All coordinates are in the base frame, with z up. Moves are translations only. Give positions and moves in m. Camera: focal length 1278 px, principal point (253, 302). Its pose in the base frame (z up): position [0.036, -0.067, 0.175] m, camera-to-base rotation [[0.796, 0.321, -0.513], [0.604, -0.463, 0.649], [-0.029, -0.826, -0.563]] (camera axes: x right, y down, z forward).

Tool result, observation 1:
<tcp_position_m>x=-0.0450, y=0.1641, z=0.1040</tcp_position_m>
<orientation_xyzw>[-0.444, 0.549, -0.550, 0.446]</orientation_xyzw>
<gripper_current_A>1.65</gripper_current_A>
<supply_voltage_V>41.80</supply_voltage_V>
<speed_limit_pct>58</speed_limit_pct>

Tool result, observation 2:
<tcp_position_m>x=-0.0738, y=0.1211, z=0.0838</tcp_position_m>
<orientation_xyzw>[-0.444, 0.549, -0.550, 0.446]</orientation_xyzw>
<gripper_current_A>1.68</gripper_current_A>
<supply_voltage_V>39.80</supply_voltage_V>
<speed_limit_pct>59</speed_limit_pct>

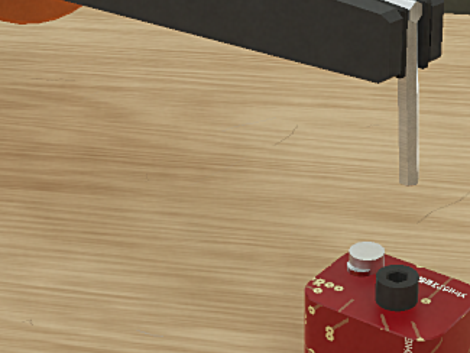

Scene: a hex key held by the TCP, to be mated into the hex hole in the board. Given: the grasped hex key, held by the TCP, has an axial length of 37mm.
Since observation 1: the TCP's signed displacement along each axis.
x=-0.0288, y=-0.0430, z=-0.0202

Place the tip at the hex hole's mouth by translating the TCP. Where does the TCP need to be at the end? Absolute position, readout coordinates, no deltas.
x=-0.0783, y=0.1256, z=0.0581
